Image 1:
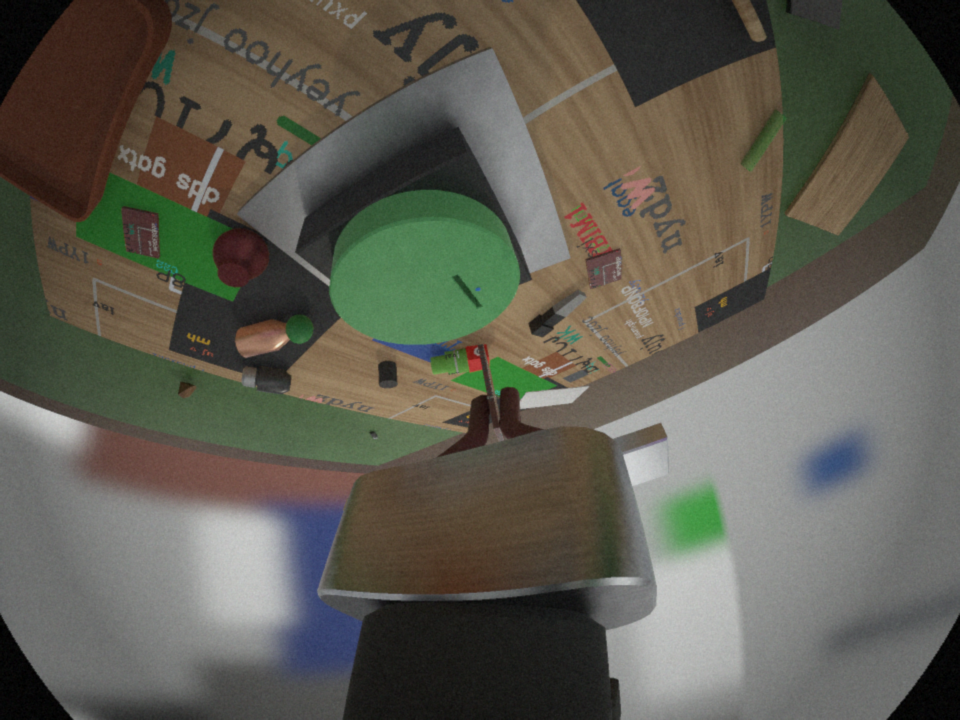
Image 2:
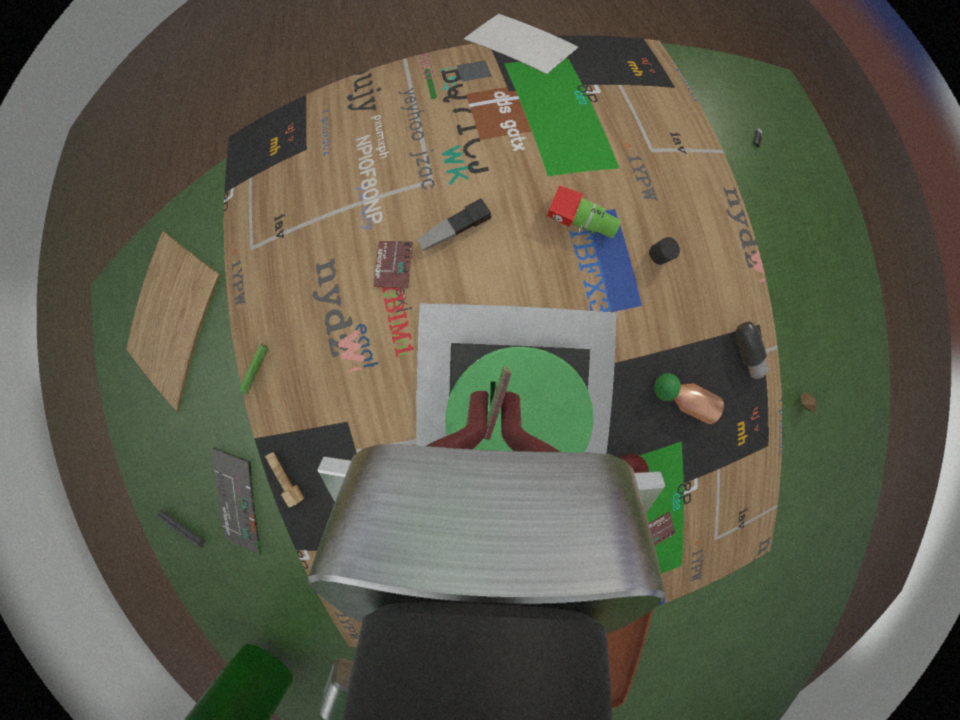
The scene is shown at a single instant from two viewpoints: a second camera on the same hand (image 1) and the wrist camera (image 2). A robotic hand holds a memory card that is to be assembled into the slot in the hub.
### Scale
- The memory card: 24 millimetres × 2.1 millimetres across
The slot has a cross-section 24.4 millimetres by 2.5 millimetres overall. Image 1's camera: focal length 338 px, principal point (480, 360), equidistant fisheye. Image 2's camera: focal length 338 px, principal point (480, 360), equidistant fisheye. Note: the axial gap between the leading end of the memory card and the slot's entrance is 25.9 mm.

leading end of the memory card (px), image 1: (484, 358)
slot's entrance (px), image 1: (468, 292)
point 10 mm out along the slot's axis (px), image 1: (471, 312)
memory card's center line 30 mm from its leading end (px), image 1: (498, 431)
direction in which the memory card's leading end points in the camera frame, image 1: [-0.17, -0.87, 0.46]
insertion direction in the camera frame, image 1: [-0.17, -0.87, 0.46]
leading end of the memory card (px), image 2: (497, 392)
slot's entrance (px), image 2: (492, 405)
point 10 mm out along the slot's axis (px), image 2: (492, 409)
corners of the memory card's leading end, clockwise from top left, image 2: (503, 365), (507, 366), (491, 419), (486, 418)
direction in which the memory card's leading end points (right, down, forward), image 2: [0.04, -0.05, 1.00]
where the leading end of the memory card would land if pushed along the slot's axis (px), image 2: (496, 385)
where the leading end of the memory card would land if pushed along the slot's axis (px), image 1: (474, 306)
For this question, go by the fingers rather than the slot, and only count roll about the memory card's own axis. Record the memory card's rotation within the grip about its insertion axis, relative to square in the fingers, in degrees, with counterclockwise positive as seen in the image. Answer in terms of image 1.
-15°
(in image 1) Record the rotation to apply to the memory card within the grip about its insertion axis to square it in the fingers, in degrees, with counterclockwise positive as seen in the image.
+15°
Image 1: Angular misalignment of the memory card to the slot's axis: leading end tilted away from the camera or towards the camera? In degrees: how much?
0°
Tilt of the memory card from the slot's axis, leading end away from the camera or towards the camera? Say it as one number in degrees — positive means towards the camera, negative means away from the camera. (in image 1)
0
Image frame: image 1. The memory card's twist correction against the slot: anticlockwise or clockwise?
The twist correction is anticlockwise.
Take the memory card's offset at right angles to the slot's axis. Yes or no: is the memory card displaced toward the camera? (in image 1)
No
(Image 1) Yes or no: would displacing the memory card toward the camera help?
Yes
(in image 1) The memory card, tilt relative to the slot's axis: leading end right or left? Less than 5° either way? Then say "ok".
ok
